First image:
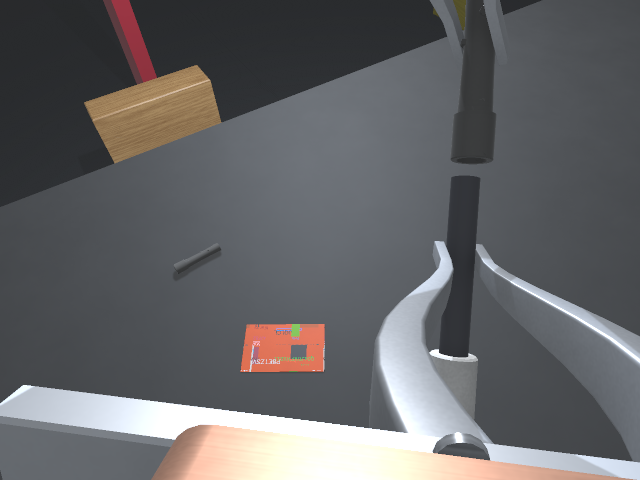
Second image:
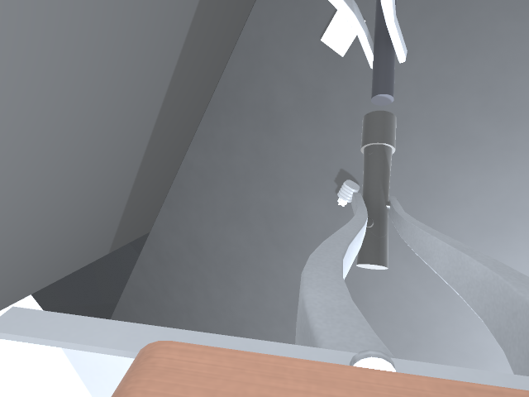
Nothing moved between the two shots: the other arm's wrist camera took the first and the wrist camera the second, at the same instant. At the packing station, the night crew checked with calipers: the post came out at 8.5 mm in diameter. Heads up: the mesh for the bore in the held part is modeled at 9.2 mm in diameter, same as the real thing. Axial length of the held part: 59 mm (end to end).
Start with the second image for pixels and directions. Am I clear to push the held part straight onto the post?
Not yet. Swing the held part's rear end 2° away from the camera, pivoting on its leading end. Shift the held part 0.9 mm right and 3.3 mm toward the camera. Then push it straight on.

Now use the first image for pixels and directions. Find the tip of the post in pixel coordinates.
(465, 178)

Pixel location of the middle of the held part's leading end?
(471, 160)

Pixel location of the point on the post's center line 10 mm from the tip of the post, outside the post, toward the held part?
(467, 145)

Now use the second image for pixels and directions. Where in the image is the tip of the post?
(382, 100)

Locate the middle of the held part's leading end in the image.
(379, 118)

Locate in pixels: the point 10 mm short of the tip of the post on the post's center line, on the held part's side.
(381, 123)

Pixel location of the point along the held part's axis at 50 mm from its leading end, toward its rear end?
(373, 242)

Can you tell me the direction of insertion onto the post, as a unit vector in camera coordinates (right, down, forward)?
[0.12, -0.96, 0.26]

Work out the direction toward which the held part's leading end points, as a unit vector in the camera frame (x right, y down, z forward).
[0.14, -0.95, 0.29]

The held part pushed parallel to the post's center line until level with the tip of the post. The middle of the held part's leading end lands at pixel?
(379, 104)

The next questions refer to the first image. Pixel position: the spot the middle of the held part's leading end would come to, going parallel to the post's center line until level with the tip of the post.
(470, 180)
